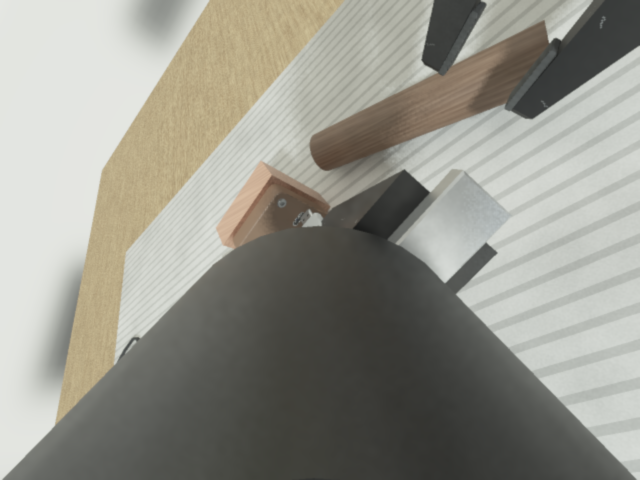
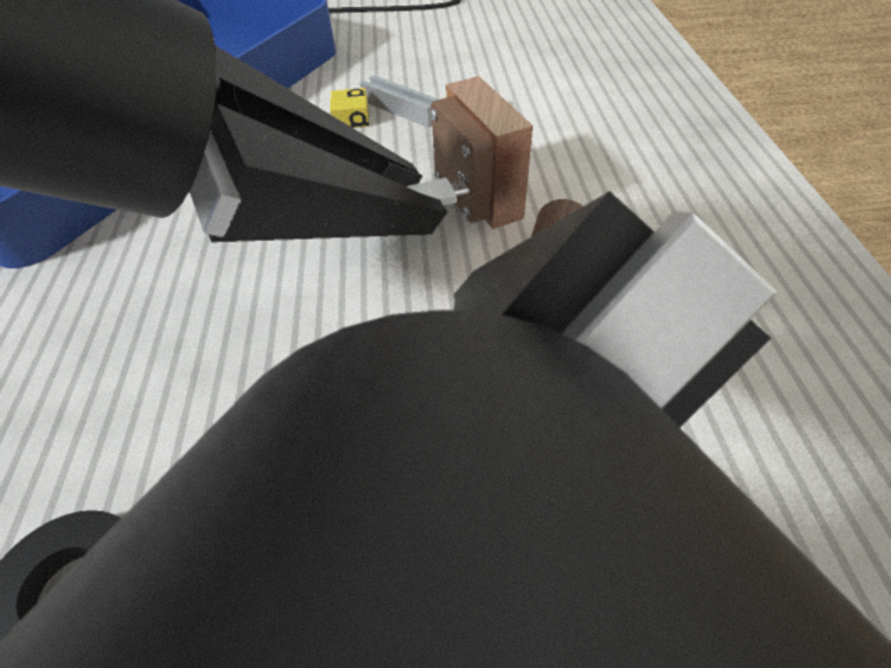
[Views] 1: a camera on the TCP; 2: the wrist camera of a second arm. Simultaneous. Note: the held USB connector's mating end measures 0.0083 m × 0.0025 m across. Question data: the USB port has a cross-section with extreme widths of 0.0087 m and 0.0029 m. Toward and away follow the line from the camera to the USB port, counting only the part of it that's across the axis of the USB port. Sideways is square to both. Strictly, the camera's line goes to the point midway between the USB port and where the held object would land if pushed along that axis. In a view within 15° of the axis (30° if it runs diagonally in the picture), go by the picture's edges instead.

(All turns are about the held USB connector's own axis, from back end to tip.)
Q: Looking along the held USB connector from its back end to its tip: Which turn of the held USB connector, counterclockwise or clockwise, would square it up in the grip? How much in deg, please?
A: Clockwise, 6°
